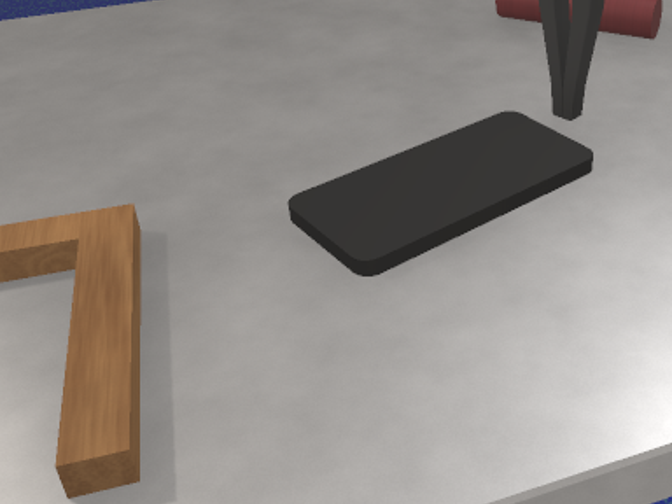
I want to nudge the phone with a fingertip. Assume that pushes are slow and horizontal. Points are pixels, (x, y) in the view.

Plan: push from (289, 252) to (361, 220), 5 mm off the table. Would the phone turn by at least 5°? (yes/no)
no
